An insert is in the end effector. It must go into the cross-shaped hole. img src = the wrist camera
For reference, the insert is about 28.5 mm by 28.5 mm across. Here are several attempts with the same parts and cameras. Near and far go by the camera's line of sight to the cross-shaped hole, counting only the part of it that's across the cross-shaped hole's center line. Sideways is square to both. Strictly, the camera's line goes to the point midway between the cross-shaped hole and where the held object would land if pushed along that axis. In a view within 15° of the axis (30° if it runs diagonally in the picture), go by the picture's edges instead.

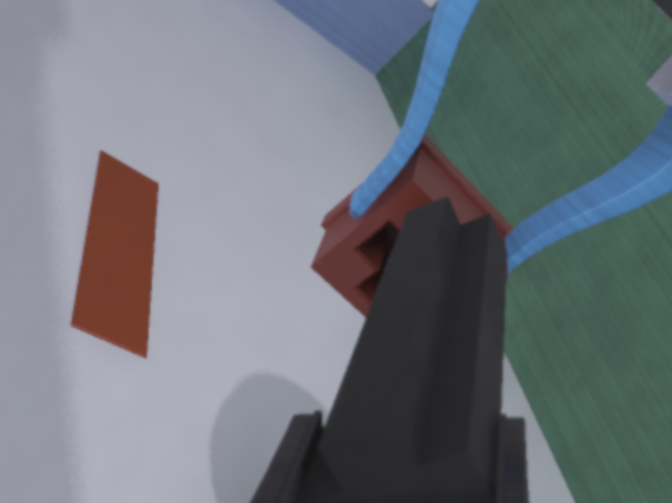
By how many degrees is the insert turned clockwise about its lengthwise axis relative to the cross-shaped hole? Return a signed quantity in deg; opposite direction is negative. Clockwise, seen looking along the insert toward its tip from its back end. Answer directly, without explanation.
19
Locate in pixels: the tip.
[449, 251]
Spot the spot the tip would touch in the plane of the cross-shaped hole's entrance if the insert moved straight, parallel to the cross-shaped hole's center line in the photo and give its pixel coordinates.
[449, 243]
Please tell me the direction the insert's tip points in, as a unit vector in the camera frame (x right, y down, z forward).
[0.00, -0.38, 0.93]

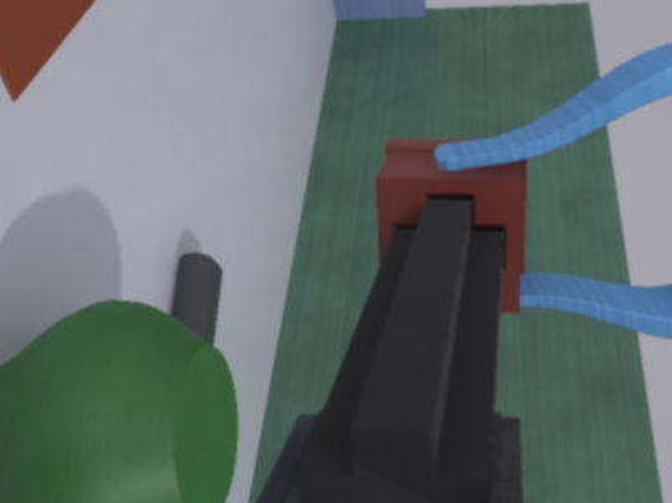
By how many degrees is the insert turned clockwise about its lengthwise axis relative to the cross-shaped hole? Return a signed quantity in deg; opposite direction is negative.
0
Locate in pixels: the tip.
[448, 251]
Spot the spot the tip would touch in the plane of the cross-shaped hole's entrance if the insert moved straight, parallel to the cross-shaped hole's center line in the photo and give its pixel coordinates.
[449, 247]
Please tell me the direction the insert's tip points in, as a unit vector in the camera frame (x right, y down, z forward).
[0.00, -0.38, 0.93]

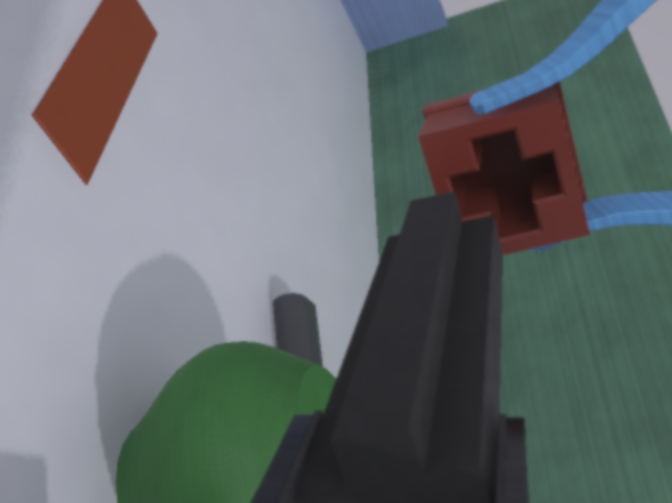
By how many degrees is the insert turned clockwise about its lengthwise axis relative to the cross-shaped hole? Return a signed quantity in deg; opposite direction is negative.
2
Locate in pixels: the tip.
[446, 245]
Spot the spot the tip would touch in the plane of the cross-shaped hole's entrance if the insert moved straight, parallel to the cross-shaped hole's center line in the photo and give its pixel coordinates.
[449, 232]
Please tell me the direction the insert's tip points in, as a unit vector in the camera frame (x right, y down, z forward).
[-0.01, -0.39, 0.92]

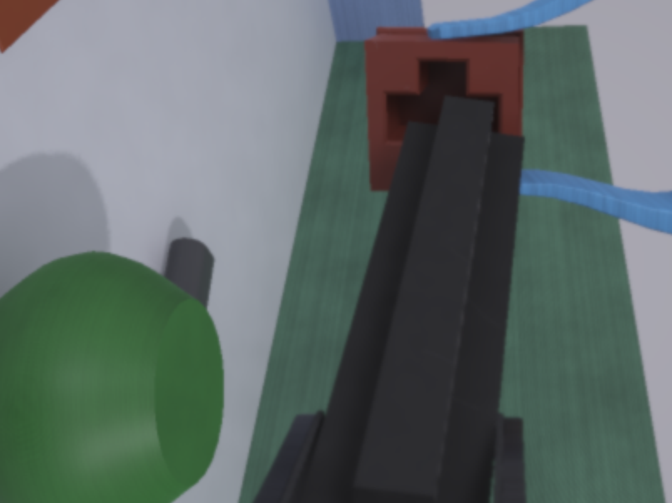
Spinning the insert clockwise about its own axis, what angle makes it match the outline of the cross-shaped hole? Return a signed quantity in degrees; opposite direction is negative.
-6
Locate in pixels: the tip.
[465, 148]
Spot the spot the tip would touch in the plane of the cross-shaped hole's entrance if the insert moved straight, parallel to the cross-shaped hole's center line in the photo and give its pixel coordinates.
[467, 141]
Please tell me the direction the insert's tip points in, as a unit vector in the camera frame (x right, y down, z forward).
[0.06, -0.67, 0.74]

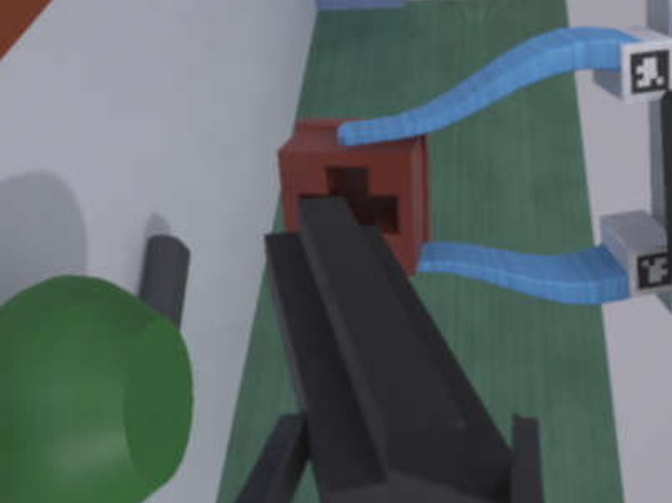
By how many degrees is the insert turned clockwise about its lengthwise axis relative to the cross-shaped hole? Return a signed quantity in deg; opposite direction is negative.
1
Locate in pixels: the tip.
[322, 250]
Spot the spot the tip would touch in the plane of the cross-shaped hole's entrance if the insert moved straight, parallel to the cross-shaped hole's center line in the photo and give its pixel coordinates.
[346, 209]
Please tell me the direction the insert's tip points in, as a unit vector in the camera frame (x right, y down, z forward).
[-0.34, -0.38, 0.86]
